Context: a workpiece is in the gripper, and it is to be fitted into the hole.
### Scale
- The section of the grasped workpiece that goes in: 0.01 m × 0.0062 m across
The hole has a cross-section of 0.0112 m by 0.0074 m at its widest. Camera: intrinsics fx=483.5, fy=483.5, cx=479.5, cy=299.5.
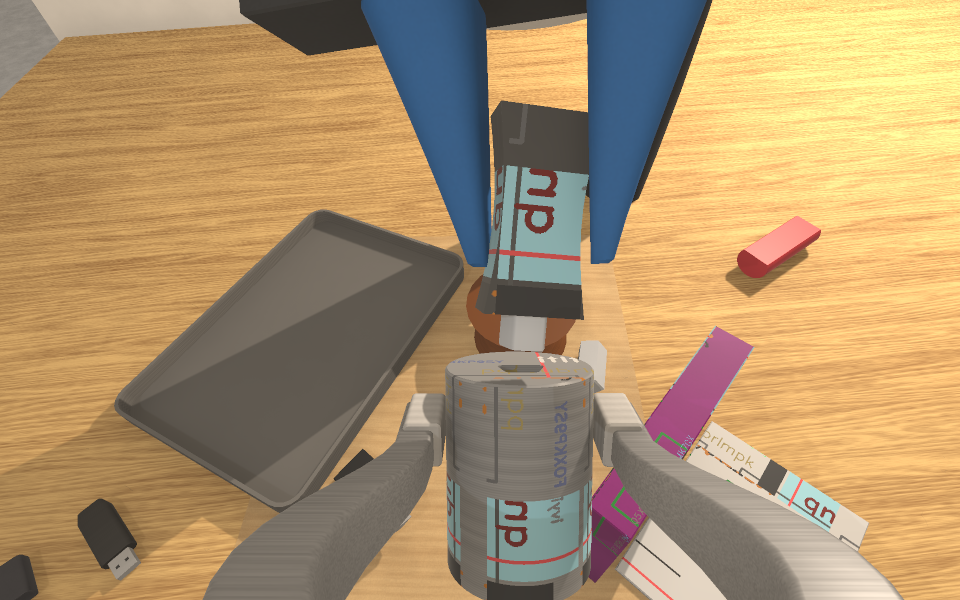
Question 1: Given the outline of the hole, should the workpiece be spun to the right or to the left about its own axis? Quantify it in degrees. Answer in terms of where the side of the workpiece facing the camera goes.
left, 10°
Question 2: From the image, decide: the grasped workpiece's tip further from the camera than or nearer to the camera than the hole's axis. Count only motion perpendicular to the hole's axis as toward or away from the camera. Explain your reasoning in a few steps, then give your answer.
Leading end at (524, 348), hole at (521, 368)
Gap along the axis ≈ 7.6 mm
Pushed straight in, it lands at (524, 384)
Its miss has a component of 15.2 px nearer to the camera
Scale that way ≈ 1.12 px/mm
Offset = 15.2 / 1.12 = 13.6 mm
So: nearer
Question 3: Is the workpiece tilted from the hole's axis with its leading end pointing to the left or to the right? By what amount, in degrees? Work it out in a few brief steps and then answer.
Leading end at (524, 348)
30 mm back along its center line: (537, 202)
If it were straight, that would be at (524, 202)
The difference has a component of 12.8 px to the right
At about 4.97 px/mm, that's 12.8 / 4.97 = 2.6 mm
Its rear end leans asin(2.6 / 30) = 5° that way, so its leading end points to the left
So: left, 5°
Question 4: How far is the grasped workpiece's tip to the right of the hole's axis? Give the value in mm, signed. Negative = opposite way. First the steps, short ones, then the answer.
Leading end at (524, 348), hole at (521, 368)
Gap along the axis ≈ 7.6 mm
Pushed straight in, it lands at (524, 384)
Its miss has a component of 3.0 px to the right
Scale that way ≈ 4.49 px/mm
Offset = 3.0 / 4.49 = 0.7 mm
So: +0.7
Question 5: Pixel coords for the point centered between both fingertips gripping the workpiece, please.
(539, 264)
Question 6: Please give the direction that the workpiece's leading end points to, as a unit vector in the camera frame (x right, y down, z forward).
[-0.08, 0.99, 0.09]
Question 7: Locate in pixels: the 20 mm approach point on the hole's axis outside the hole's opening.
(521, 284)
